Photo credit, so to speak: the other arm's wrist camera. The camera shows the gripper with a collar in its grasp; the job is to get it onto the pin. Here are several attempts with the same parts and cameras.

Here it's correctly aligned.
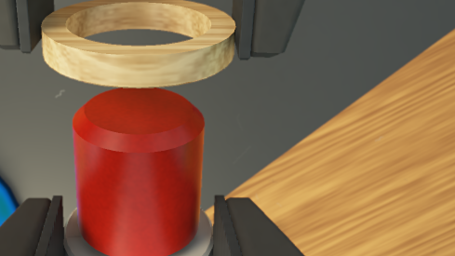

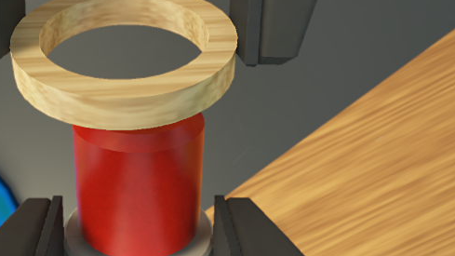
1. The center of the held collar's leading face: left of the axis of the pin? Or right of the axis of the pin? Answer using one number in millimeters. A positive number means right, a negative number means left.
-2
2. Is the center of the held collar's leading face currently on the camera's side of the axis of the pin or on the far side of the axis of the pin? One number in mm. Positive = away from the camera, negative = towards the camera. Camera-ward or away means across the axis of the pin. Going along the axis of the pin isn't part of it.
-12
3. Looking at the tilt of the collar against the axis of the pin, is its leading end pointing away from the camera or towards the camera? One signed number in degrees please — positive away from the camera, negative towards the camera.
11
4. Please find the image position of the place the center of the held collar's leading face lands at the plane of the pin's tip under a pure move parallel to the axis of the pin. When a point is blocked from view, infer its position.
(126, 143)

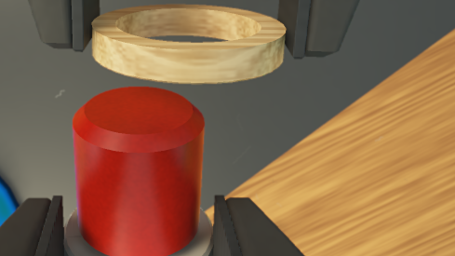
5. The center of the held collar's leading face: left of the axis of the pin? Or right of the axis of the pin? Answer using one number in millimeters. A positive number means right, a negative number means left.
8
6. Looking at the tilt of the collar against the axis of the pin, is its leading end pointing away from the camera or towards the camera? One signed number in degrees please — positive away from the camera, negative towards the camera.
-4
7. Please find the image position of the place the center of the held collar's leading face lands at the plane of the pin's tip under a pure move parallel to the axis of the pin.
(184, 108)

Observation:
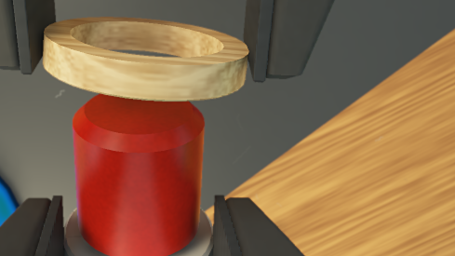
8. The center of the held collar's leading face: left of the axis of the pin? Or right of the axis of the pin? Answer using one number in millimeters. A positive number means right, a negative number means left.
1
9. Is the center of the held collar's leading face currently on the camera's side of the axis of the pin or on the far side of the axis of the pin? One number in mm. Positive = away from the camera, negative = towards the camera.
-6
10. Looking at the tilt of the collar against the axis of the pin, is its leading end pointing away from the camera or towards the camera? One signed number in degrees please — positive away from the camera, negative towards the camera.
-7
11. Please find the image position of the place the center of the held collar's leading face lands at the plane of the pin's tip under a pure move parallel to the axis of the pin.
(143, 125)

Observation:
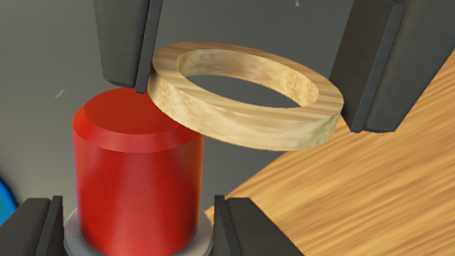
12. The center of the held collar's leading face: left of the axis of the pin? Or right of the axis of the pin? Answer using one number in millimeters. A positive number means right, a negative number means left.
16
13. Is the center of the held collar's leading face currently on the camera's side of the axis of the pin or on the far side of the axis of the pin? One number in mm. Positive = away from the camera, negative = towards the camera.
-2
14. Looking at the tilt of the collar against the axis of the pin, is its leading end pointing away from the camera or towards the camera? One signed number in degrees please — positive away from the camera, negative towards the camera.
-2
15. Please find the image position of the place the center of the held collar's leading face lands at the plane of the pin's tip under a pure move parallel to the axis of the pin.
(238, 117)

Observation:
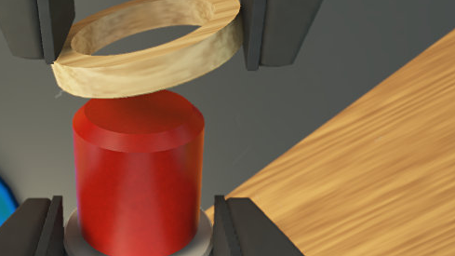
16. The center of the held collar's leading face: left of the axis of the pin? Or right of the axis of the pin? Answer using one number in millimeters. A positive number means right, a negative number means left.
2
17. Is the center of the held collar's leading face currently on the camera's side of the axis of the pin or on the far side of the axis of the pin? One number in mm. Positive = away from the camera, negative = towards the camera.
-2
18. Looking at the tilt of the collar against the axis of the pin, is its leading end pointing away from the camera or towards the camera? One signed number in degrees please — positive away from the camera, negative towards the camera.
1
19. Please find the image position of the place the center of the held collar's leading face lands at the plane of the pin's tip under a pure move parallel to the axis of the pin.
(149, 113)

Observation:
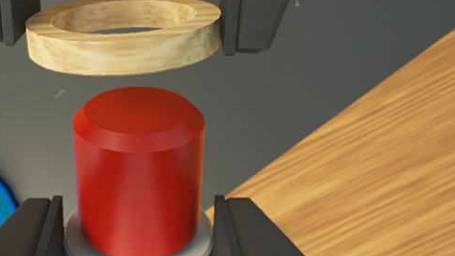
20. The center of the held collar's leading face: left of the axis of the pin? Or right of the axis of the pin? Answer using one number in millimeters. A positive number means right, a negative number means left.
-2
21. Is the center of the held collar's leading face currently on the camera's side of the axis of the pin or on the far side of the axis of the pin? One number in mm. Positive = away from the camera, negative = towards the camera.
0
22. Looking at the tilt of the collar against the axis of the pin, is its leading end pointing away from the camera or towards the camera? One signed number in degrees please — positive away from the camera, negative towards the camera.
-4
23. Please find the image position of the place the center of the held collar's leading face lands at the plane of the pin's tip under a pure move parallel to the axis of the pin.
(126, 109)

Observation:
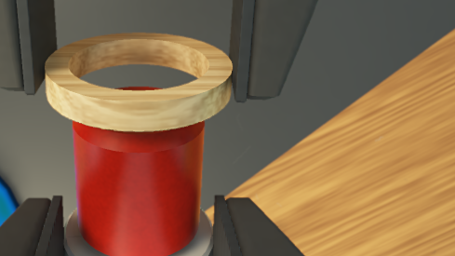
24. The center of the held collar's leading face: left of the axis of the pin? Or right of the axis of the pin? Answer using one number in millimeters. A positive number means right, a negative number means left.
0
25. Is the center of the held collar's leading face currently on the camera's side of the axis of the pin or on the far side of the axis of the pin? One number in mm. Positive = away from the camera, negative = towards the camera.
0
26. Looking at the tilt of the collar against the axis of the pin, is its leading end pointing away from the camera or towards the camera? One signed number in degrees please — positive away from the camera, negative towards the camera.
0
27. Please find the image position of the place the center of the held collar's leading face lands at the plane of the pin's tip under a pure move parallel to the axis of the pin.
(138, 107)
